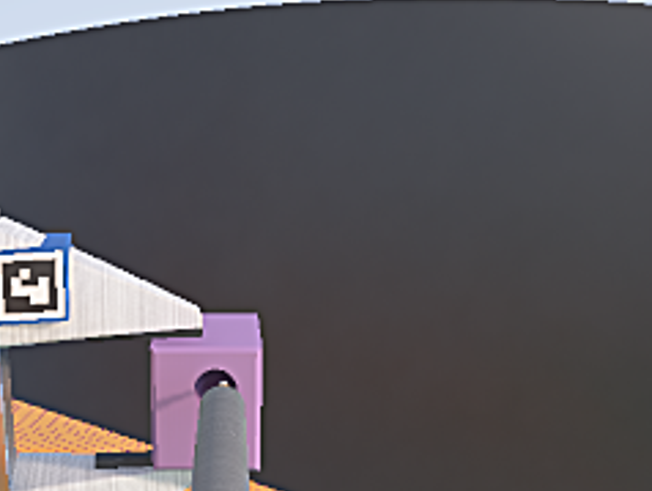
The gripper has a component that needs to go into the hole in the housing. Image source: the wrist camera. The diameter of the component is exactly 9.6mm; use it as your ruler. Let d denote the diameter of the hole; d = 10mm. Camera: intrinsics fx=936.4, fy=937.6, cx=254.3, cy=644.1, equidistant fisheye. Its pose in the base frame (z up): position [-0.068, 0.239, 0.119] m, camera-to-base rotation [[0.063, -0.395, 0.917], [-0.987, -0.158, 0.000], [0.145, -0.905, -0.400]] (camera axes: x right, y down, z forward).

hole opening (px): (215, 389)
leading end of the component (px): (223, 383)
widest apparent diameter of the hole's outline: 43 px
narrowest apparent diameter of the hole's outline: 41 px
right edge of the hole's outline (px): (236, 390)
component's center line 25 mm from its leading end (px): (222, 415)
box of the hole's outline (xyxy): [194, 369, 236, 410]
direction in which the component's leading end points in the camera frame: [-0.02, -0.51, 0.86]
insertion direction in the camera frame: [-0.02, -0.51, 0.86]
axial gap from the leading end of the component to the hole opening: 3 mm
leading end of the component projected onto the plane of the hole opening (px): (223, 380)
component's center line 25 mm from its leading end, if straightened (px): (222, 415)
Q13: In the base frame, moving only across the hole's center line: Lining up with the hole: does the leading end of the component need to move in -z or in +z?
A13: -z
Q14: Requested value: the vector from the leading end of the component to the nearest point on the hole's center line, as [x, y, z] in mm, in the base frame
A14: [0.2, 1.5, -2.6]
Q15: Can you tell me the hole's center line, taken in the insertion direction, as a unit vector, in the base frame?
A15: [0.99, 0.10, 0.12]
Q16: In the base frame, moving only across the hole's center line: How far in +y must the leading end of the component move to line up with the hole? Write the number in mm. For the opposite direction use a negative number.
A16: 1
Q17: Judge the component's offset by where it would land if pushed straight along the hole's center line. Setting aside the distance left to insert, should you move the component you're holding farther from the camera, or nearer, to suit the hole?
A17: Farther
